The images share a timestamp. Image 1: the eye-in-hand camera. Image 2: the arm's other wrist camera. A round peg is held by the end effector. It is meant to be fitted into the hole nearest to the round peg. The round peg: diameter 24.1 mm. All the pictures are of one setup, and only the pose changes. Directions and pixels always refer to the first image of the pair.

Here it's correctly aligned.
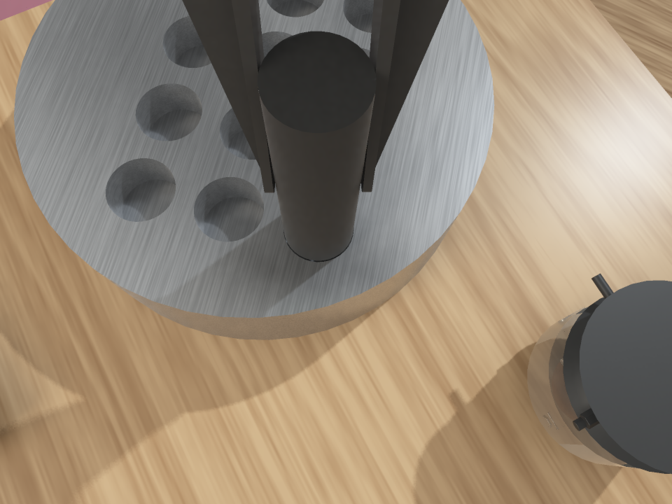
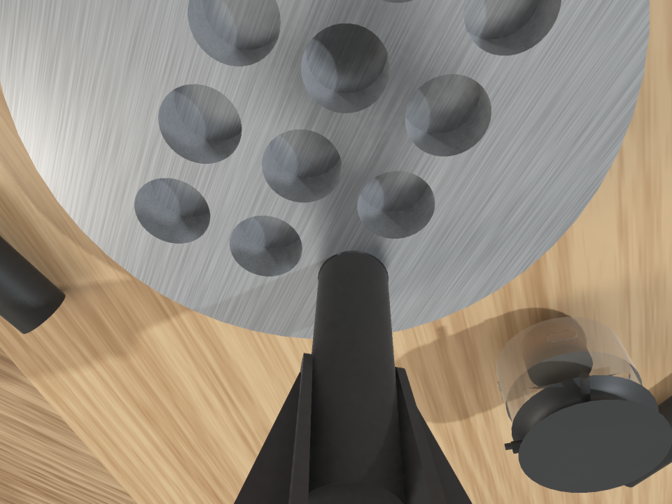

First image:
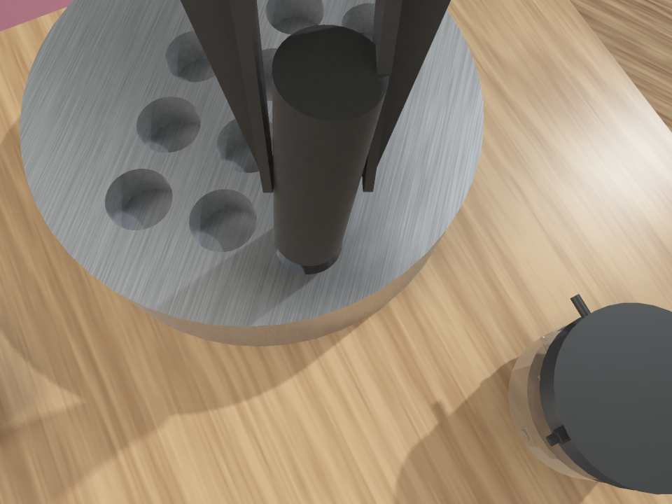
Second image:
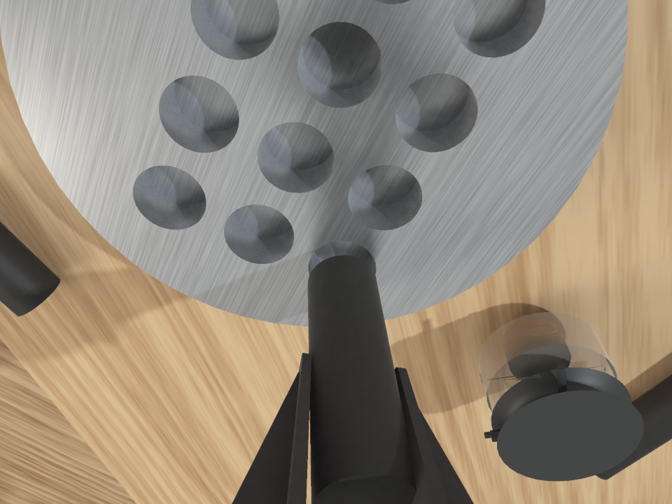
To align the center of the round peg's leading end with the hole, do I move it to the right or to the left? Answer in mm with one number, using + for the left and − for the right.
0.2

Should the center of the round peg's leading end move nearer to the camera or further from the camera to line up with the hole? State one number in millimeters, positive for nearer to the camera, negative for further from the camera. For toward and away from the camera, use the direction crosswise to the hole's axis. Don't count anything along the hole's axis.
0.0

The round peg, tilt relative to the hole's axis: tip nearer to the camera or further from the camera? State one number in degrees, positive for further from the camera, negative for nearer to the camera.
-2.8

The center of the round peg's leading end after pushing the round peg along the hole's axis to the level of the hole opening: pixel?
[309, 241]

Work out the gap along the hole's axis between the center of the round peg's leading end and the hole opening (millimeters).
8.9

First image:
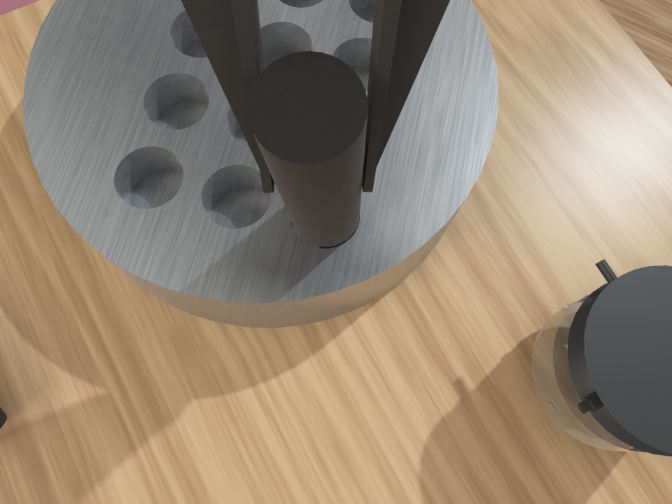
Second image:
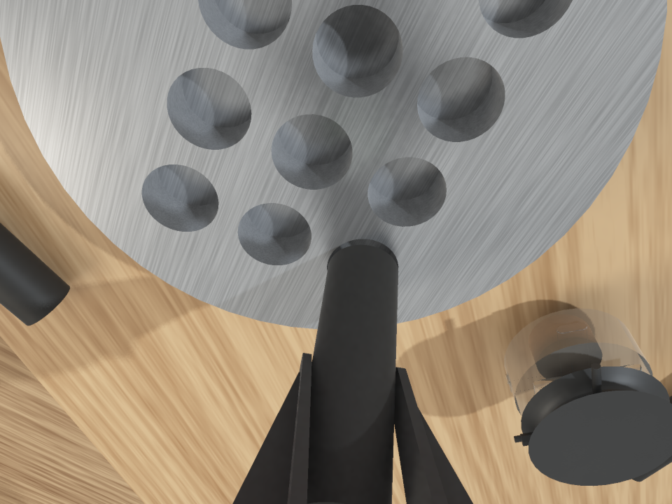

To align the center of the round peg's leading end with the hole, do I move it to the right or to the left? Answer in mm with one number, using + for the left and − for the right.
0.1

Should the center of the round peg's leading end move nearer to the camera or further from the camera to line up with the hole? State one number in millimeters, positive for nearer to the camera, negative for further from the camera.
0.1

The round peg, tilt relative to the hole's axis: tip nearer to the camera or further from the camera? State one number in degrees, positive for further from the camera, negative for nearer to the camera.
7.6

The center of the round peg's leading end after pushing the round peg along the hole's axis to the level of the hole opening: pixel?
[325, 215]

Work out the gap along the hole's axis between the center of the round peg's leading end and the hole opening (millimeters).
1.8

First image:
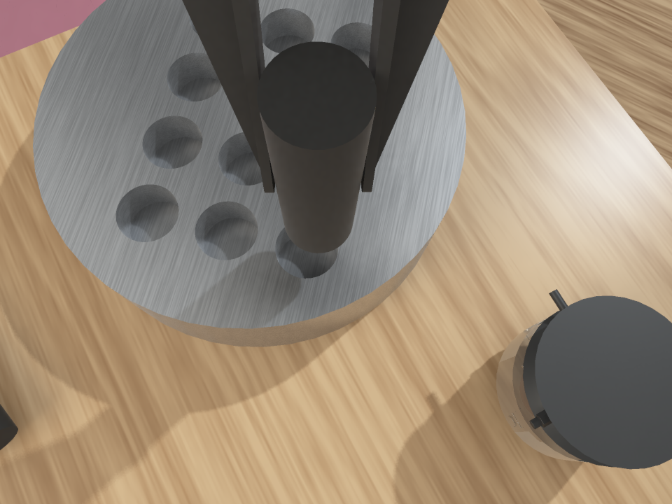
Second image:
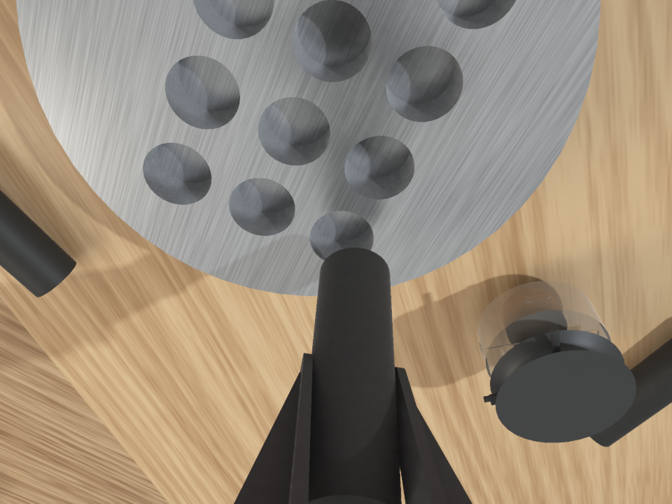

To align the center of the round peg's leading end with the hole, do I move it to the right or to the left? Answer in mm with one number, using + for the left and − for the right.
4.8

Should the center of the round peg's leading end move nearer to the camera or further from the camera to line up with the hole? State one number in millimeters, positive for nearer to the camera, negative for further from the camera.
1.9

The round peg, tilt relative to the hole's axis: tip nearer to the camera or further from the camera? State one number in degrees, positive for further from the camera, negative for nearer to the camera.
4.2

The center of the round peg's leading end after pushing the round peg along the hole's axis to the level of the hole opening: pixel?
[318, 242]

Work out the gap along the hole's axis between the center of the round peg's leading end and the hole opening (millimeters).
24.8
